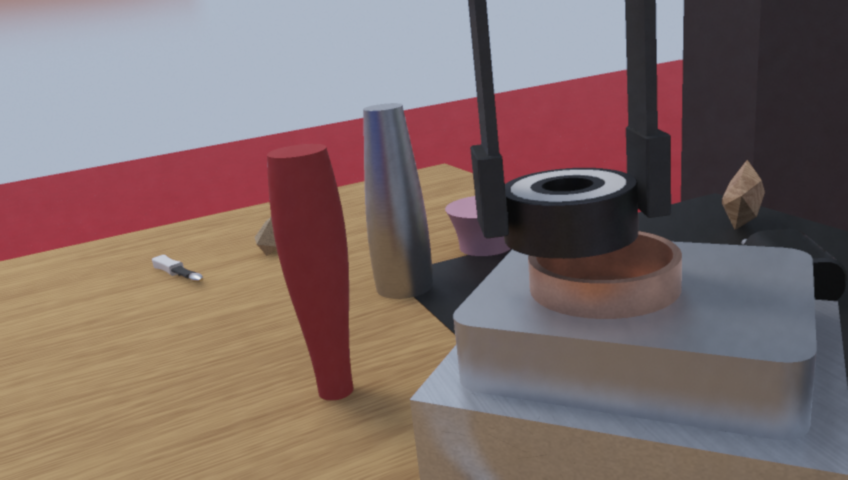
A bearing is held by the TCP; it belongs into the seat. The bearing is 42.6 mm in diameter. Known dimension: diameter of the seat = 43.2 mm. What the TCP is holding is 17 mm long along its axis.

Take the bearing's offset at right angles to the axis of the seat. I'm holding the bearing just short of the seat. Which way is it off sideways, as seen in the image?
Left.
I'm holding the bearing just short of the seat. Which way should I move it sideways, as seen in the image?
Right.
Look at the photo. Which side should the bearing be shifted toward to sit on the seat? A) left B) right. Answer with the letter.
B
